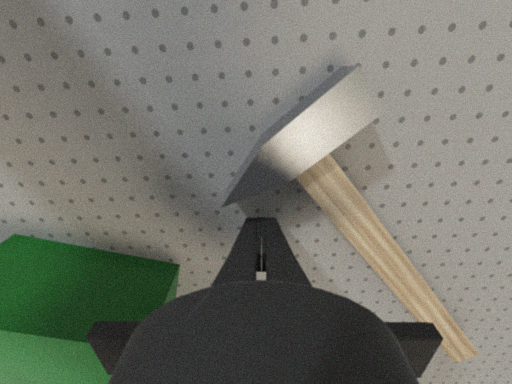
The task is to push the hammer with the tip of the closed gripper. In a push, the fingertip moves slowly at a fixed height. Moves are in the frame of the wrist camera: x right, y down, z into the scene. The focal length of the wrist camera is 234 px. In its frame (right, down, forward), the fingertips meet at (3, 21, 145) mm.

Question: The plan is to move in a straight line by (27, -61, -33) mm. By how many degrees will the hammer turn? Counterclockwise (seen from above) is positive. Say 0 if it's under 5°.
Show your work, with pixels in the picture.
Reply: The push goes from (261, 225) to (319, 107).
In the picture, it goes mostly up.
The center of mass is at (318, 164).
The push's line passes left of the center of mass.
Pushing up, left of the center of mass, turns it clockwise.
Answer: -13
